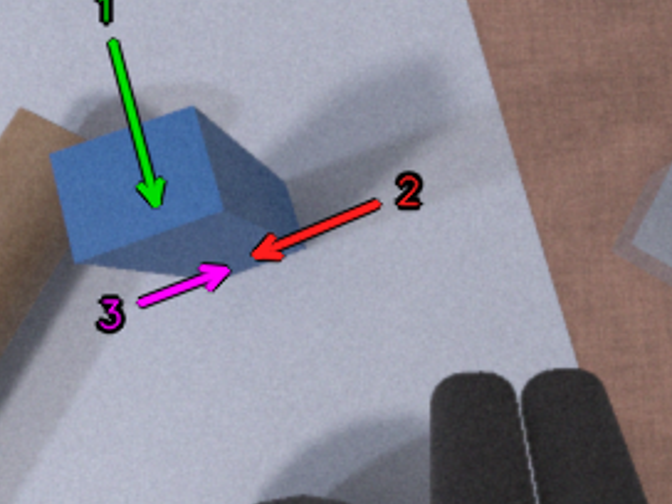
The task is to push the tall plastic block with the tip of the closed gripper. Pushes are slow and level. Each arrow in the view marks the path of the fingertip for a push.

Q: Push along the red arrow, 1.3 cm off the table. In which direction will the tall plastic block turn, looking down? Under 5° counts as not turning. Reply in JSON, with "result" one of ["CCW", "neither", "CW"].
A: {"result": "CW"}
